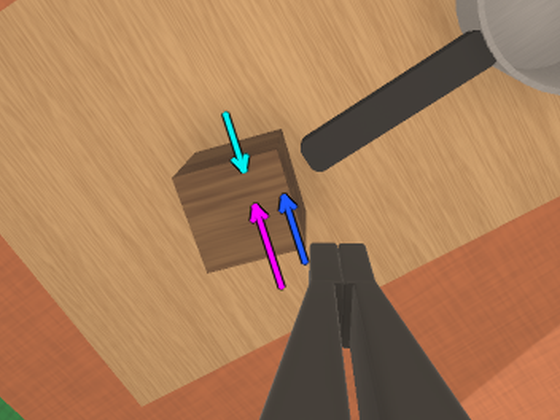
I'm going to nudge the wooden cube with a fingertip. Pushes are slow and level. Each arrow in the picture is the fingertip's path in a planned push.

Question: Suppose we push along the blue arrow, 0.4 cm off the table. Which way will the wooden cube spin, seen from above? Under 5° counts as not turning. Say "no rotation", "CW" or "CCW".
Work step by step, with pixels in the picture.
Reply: The push goes from (305, 262) to (284, 196).
In the picture, it goes mostly up.
The center of mass is at (246, 196). Projected to the push's height, it's at (251, 184).
The push's line passes right of the center of mass.
Pushing up, right of the center of mass, turns it counterclockwise.
Answer: CCW
